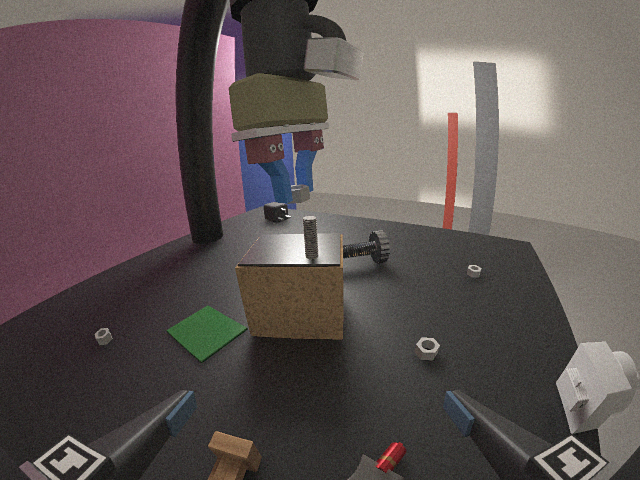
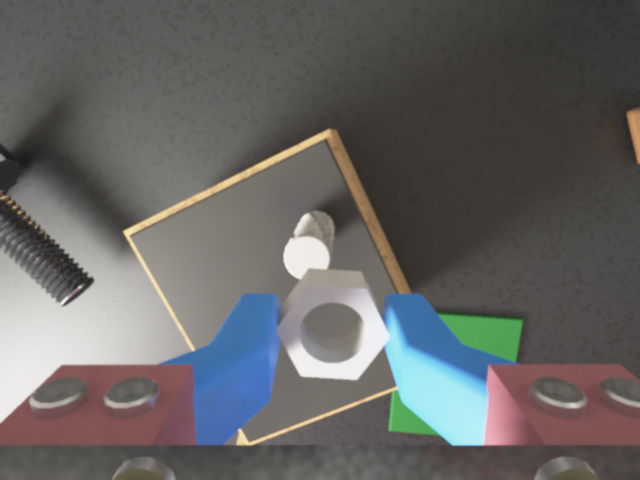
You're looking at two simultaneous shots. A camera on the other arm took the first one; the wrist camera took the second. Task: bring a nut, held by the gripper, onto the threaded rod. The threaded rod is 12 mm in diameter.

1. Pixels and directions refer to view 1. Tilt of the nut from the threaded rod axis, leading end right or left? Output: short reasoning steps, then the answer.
Leading end at (296, 200)
10 mm back along its center line: (294, 187)
If it were straight, that would be at (295, 187)
The difference has a component of 0.7 px left
At about 1.28 px/mm, that's 0.7 / 1.28 = 0.5 mm
Its rear end leans asin(0.5 / 10) = 3° that way, so its leading end points right
Answer: Right

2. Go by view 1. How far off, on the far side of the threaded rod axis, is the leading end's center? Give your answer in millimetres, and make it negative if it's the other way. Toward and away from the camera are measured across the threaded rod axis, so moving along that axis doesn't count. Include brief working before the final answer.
View 1: leading end at (296, 200), threaded rod at (309, 217)
View 2: leading end at (331, 311), threaded rod at (307, 258)
Let g be the gap along the axis, d the offset away from view 1's camera, and s the offset to the right in view 1
s ≈ -9.6 mm
In view 1 it looks 14.8 mm out along the axis: 0.96 g + 0.28 d + 0.01 s = 14.8
In view 2 it looks 9.2 mm out along the axis: 0.29 g + 0.76 d - 0.58 s = 9.2
Solving: g = 15.9 mm, d = -1.3 mm
Answer: -1.3

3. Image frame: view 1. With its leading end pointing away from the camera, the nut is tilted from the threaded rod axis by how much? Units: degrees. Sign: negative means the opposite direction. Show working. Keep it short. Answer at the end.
If it were straight, the nut would be seen about 78° from end-on
It's seen about 75° from end-on
Its rear end leans 78 - 75 = 3° toward the camera, so its leading end points away from the camera
Answer: 3

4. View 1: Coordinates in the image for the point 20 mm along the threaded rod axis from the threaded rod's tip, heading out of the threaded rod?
(308, 193)

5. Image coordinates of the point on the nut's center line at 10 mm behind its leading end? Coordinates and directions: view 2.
(332, 333)

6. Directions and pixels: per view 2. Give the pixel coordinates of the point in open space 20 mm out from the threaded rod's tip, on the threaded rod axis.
(297, 286)

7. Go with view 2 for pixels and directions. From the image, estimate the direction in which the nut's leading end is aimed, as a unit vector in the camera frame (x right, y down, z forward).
[0.00, -0.25, 0.97]

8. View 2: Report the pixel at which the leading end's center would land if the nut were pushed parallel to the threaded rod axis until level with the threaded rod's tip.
(333, 286)

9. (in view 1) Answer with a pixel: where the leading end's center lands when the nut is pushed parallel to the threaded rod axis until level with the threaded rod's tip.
(297, 219)
